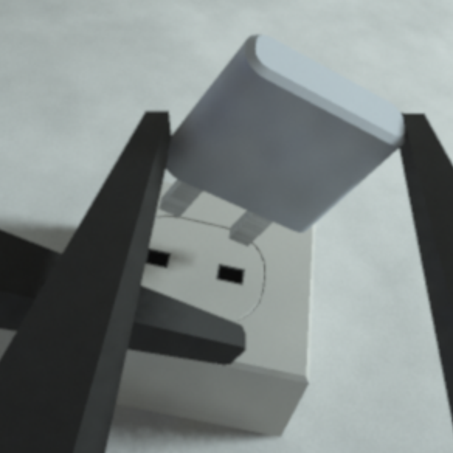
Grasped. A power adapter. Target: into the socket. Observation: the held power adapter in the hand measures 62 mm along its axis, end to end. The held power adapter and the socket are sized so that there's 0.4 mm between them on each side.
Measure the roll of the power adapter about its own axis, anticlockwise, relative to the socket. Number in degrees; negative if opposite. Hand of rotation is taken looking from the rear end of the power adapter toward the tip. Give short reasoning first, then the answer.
Across its tip, its midline runs from [159, 204] to [247, 241]
Matched to the socket, that would run from [159, 202] to [247, 244]
So it's rolled about 3° anticlockwise
Answer: +3
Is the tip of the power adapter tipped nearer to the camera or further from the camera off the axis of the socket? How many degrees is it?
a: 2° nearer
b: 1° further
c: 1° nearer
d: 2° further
d
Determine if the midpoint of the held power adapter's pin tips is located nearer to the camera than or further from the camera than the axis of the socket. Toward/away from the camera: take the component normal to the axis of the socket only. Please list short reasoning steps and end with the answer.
Tip at [204, 223], socket at [193, 266]
Gap along the axis ≈ 13.6 mm
Pushed straight in, it lands at [195, 253]
Its miss has a component of 12.4 px further from the camera
Scale that way ≈ 2.82 px/mm
Offset = 12.4 / 2.82 = 4.4 mm
Answer: Further
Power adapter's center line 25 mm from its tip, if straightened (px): [222, 160]
